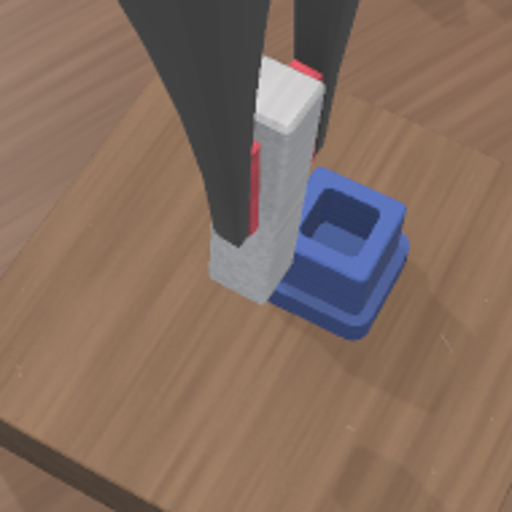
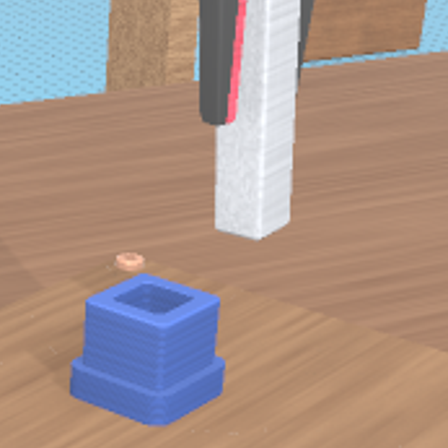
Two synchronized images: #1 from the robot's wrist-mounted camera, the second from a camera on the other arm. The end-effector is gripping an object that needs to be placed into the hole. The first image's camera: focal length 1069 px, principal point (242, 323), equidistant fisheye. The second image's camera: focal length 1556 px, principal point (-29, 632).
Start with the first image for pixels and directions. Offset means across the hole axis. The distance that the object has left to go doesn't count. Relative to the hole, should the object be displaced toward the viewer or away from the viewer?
Away from the viewer
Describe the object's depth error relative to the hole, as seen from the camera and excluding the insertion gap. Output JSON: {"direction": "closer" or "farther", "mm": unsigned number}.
{"direction": "closer", "mm": 16}
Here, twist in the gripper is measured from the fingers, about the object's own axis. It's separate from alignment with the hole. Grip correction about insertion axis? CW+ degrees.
+5°
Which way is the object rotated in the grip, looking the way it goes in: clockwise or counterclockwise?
counterclockwise
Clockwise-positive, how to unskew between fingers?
+5°
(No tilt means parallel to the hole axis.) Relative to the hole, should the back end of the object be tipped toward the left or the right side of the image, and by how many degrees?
Toward the left side, 4 degrees
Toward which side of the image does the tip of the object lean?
Left
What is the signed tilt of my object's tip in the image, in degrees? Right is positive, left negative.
-4°
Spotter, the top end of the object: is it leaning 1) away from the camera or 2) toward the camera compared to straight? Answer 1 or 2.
1
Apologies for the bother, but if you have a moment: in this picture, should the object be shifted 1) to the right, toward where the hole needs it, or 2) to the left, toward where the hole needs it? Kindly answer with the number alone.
1
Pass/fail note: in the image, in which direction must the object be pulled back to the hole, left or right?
Right
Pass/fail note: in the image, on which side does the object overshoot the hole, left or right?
Left
